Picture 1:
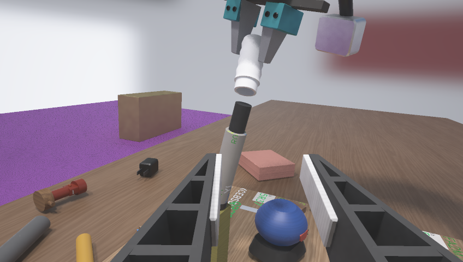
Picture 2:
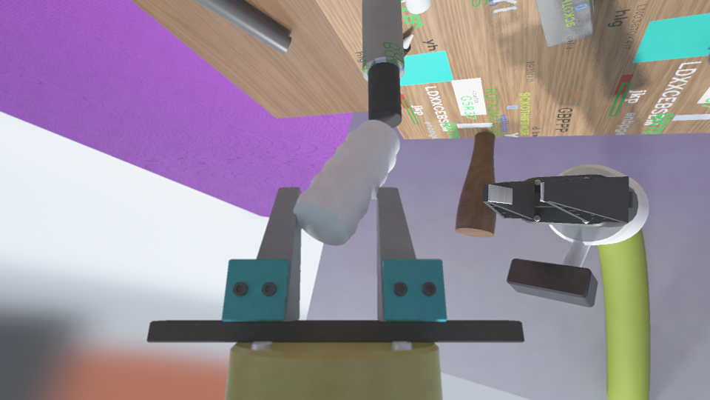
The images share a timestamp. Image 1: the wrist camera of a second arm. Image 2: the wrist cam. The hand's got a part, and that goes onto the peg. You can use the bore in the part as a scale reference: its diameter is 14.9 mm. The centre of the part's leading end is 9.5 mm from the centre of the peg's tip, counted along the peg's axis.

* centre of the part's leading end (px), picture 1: (245, 91)
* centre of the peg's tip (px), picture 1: (243, 104)
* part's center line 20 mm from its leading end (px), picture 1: (249, 69)
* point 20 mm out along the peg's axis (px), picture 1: (250, 79)
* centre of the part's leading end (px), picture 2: (378, 139)
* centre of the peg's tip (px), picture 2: (385, 120)
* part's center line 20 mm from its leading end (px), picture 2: (357, 170)
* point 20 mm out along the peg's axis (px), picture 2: (386, 165)
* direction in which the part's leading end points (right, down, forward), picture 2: [0.43, -0.67, 0.60]
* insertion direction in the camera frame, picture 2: [0.00, -0.95, 0.32]
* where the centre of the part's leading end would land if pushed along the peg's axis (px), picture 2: (377, 119)
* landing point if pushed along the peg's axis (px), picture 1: (242, 102)
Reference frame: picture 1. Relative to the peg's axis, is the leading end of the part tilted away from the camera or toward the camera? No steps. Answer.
toward
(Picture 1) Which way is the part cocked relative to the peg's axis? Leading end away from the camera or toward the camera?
toward
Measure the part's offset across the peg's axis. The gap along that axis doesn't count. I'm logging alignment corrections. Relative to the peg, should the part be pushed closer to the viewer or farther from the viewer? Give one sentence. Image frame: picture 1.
It should be pushed closer to the viewer.
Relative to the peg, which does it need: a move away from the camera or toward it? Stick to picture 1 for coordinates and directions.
toward
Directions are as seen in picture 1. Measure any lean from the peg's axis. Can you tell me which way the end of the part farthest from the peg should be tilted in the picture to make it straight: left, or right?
Right
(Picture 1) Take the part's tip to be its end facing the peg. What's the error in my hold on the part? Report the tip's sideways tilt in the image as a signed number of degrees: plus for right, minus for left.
4°
